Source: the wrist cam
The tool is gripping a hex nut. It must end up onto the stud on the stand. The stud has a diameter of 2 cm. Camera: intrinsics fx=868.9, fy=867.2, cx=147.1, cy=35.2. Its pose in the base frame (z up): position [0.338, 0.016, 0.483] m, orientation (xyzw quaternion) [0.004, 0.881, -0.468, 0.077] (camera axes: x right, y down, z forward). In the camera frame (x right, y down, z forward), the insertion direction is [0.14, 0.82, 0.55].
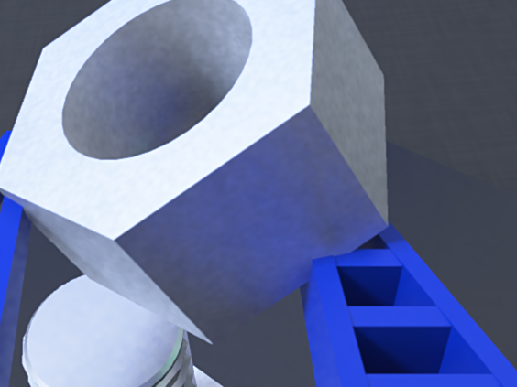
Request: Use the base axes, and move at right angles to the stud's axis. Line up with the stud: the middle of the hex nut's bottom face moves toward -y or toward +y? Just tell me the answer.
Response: +y
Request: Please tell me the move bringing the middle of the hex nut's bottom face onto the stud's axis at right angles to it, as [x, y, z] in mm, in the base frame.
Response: [17.7, 1.4, 0.0]
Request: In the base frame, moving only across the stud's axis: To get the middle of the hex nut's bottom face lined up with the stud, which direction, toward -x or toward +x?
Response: +x
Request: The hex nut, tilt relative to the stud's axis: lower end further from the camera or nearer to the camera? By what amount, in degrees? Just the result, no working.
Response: 1° further
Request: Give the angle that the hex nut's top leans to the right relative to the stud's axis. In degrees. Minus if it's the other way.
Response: -23
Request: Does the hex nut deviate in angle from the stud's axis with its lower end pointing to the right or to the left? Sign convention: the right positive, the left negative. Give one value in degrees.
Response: 23
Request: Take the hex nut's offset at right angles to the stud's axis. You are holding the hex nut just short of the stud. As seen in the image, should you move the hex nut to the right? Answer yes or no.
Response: No
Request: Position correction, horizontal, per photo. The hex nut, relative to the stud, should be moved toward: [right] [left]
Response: Left
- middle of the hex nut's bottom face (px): [236, 179]
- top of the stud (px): [102, 330]
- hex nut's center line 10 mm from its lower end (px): [189, 118]
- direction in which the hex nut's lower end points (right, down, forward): [0.51, 0.68, 0.53]
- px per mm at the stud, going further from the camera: 6.9
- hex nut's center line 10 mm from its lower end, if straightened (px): [227, 104]
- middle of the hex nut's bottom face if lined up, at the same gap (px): [67, 198]
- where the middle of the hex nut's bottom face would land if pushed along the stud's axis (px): [251, 314]
